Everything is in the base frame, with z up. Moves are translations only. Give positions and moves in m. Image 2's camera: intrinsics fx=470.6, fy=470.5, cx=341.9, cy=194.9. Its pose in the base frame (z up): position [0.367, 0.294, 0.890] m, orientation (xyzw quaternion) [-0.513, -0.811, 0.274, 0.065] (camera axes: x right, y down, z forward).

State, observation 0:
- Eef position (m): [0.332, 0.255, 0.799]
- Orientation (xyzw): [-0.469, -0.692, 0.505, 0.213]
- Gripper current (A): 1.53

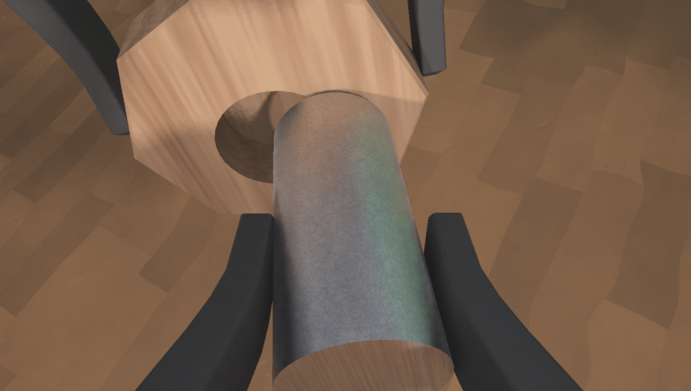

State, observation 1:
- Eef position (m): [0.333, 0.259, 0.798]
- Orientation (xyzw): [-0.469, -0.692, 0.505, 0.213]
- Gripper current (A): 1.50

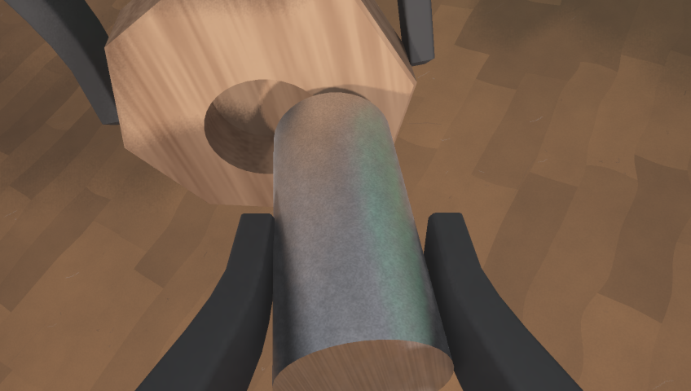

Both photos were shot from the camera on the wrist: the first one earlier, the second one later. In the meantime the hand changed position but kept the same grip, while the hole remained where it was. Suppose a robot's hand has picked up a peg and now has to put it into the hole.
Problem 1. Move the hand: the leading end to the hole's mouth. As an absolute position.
[0.338, 0.242, 0.801]

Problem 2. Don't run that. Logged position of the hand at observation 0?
[0.332, 0.255, 0.799]

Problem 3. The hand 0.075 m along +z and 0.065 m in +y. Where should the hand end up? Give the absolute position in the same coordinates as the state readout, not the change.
[0.333, 0.324, 0.873]
